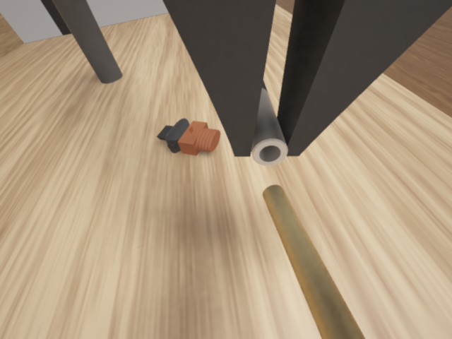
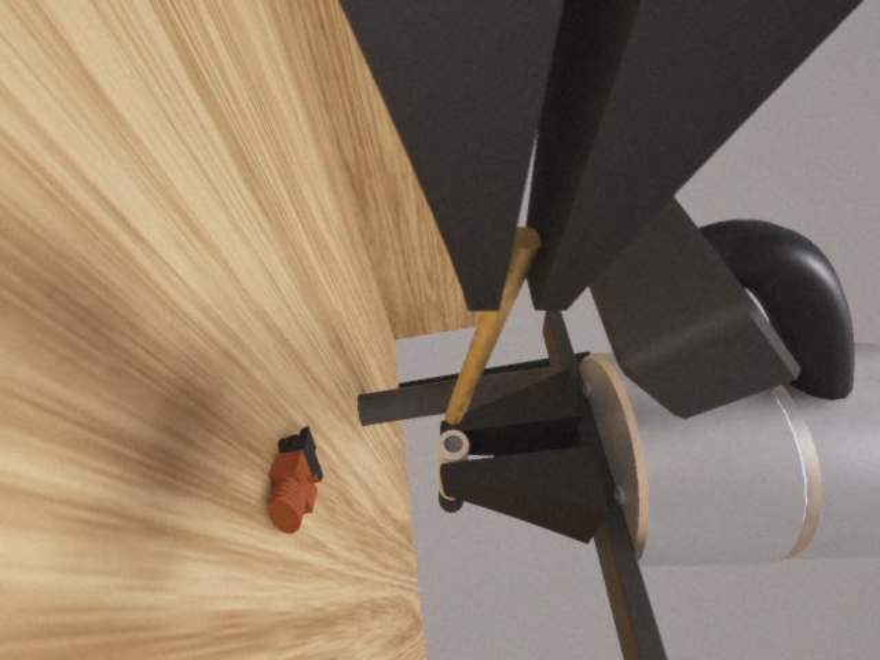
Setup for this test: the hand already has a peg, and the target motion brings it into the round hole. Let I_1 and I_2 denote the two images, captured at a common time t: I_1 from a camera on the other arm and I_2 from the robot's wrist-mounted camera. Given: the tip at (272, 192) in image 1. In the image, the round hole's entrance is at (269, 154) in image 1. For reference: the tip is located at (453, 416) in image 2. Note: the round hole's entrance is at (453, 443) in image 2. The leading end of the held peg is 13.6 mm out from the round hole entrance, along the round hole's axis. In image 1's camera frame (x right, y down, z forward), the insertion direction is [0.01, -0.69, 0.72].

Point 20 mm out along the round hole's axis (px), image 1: (285, 216)
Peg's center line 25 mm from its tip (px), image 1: (334, 321)
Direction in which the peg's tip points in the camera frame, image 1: [-0.13, -0.58, 0.80]
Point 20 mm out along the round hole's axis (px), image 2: (454, 409)
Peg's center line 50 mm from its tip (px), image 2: (495, 312)
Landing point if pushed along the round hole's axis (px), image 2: (452, 439)
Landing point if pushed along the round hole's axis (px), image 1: (264, 154)
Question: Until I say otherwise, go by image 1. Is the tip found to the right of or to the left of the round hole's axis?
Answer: Left
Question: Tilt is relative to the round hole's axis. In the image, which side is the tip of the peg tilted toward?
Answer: Left
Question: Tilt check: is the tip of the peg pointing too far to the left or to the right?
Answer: left
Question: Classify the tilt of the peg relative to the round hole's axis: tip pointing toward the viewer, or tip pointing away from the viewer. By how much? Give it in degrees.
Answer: Away, 5°
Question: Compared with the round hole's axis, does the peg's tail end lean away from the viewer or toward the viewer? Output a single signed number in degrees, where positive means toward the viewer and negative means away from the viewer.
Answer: 5
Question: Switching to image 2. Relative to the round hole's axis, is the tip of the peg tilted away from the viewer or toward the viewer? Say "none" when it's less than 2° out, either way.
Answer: Away
